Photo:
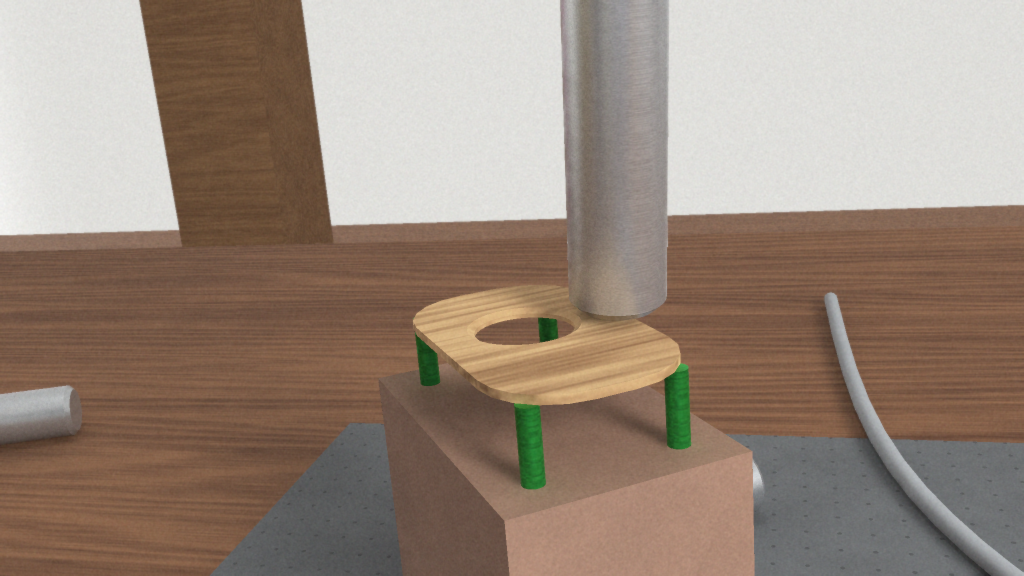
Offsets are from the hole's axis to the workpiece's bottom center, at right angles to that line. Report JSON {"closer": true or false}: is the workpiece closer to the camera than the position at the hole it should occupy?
{"closer": false}
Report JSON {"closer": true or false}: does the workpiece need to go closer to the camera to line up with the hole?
{"closer": true}
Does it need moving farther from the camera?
No.
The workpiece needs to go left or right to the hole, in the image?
Left
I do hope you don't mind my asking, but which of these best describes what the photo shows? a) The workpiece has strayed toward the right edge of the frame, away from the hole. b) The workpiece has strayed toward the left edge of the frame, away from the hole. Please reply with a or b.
a
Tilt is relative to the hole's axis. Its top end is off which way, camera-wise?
Toward the camera.
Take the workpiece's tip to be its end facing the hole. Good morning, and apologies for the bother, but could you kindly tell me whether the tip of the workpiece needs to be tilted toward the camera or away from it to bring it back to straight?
Toward
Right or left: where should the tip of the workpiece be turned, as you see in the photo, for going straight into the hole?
right
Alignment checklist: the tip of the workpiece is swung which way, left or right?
left
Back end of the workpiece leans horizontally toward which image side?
Right
